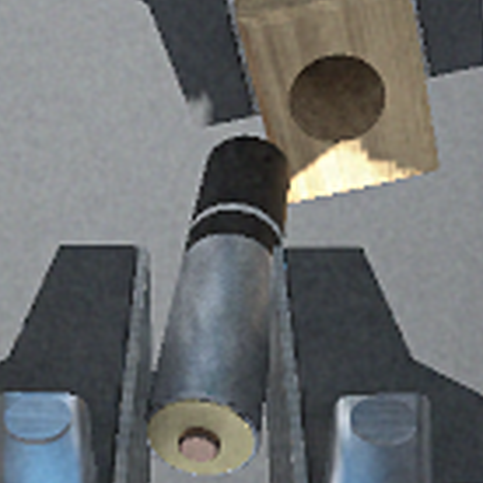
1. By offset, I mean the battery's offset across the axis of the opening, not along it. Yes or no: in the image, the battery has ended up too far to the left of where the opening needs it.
Yes

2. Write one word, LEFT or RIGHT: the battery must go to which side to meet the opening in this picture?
RIGHT

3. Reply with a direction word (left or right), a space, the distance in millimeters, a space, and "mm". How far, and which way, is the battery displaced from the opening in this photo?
left 12 mm

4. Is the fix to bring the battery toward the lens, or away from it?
Toward the lens, 7 mm.

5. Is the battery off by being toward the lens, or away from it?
Away from the lens, 7 mm.

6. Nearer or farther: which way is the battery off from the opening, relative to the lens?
Farther

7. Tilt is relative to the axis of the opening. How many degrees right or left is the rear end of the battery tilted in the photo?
7.4° left.
